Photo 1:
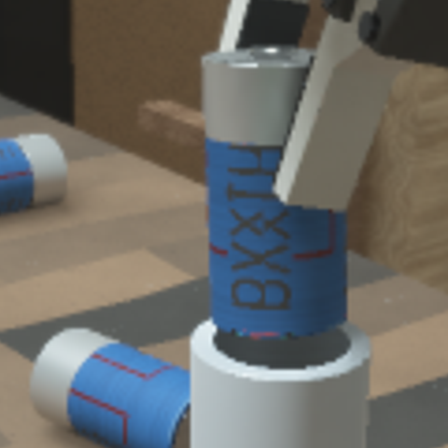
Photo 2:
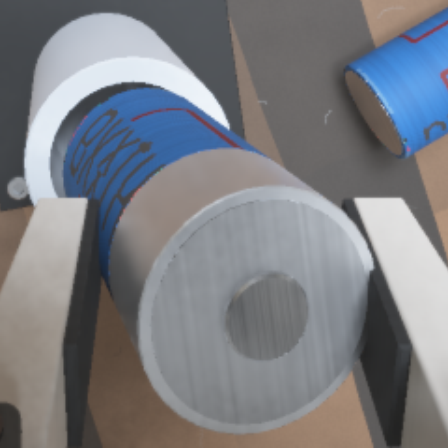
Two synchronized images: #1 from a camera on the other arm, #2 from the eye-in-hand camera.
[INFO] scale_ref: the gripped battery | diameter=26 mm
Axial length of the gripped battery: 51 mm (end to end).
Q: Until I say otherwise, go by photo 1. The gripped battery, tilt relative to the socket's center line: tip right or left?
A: right
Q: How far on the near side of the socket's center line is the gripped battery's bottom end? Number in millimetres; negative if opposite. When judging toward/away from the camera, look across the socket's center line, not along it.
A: -1.4
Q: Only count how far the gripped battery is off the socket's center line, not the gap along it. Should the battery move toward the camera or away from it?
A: toward
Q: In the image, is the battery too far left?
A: Yes
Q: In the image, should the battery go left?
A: No
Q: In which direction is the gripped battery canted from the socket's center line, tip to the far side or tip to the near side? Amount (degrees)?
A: 7° to the near side
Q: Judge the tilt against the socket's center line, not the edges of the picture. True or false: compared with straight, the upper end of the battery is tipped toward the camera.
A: False
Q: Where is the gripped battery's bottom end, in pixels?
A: (279, 320)
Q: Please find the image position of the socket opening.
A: (281, 340)
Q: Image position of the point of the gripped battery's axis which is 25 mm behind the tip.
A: (276, 191)
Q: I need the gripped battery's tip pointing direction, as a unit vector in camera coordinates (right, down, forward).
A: [0.00, 0.95, 0.31]
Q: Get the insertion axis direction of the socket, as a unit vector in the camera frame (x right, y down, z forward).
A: [-0.06, 0.91, 0.42]
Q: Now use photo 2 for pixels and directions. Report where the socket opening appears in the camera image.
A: (131, 161)
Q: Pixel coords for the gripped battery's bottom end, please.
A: (143, 167)
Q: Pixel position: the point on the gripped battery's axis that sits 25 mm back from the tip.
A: (189, 223)
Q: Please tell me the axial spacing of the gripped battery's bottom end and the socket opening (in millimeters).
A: 3.7
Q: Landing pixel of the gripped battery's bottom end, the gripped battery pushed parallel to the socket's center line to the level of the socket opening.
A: (140, 160)
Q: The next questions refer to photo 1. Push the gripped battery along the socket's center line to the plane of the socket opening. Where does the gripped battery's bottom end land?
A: (278, 337)
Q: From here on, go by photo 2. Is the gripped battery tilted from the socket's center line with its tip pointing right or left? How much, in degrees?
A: 7° left
